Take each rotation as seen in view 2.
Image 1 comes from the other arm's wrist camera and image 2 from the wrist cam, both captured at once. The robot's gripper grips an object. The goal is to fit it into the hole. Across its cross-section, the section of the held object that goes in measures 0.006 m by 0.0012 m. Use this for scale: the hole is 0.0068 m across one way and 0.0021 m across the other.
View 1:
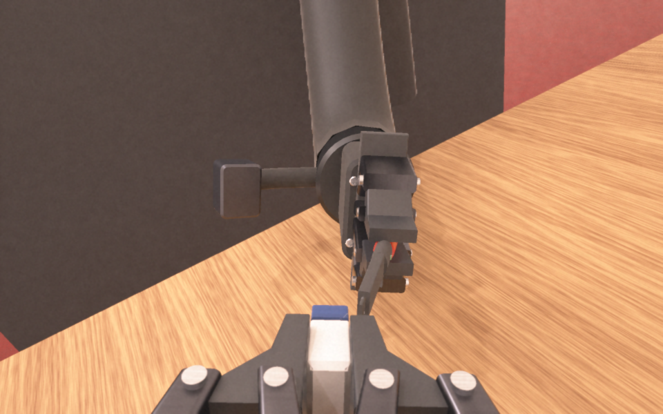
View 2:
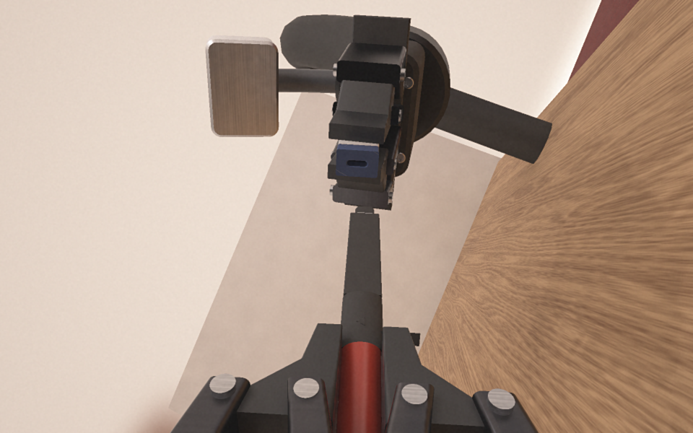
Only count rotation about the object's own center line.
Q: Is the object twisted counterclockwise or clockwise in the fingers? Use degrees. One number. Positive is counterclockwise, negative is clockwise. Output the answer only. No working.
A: -1
